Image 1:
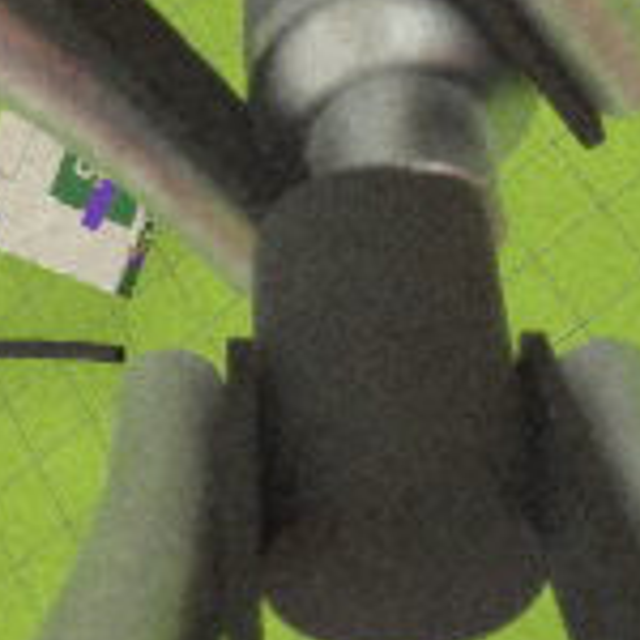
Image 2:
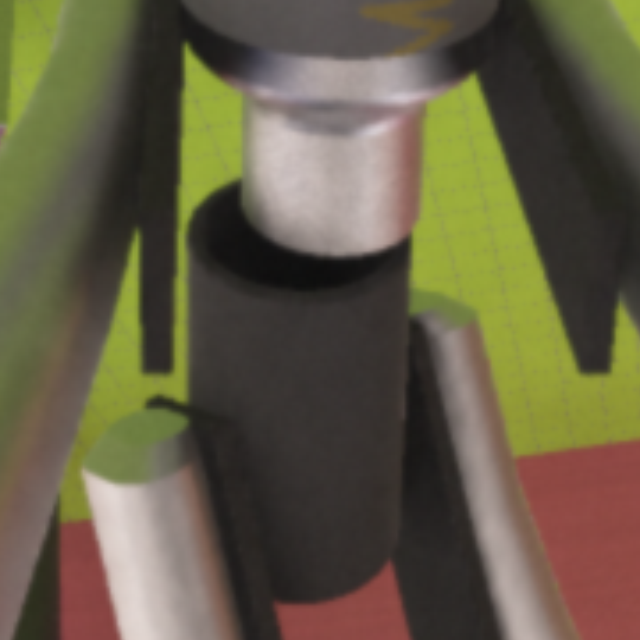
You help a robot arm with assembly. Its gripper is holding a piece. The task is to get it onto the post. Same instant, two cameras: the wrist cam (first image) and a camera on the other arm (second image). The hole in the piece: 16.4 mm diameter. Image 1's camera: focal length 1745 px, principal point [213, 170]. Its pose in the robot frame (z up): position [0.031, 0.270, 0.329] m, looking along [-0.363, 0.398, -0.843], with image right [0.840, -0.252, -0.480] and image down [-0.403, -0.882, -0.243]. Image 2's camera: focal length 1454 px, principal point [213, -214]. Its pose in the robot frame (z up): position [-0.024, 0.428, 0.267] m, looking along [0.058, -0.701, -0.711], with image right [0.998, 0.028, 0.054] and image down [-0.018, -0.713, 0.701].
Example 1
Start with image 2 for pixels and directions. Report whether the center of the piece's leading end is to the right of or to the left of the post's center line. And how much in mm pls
Left, 2.7 mm
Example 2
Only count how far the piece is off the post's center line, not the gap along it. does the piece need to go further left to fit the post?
no
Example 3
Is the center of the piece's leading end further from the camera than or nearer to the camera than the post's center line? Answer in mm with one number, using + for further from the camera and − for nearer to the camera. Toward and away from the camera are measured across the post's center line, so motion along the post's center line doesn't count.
-1.9
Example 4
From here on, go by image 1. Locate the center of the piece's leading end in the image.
[371, 251]
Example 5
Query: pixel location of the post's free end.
[411, 236]
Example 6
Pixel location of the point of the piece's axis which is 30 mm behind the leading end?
[404, 575]
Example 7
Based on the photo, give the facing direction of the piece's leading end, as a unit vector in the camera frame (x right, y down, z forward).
[0.00, -0.67, 0.74]
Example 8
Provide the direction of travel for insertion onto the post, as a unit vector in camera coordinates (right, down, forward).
[0.00, -0.67, 0.74]
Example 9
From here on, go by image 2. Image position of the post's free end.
[330, 204]
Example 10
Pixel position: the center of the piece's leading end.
[298, 229]
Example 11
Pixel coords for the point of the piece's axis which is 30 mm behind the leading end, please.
[292, 516]
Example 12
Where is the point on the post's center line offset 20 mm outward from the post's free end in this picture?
[325, 399]
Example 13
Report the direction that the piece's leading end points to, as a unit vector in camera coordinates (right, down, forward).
[0.00, -0.95, -0.30]
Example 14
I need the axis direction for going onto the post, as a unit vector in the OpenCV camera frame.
[0.00, -0.95, -0.30]
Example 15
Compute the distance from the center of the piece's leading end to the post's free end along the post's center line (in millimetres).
1.3 mm
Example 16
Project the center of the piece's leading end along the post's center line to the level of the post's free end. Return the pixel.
[299, 215]
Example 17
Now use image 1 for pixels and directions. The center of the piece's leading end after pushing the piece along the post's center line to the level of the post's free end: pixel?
[370, 239]
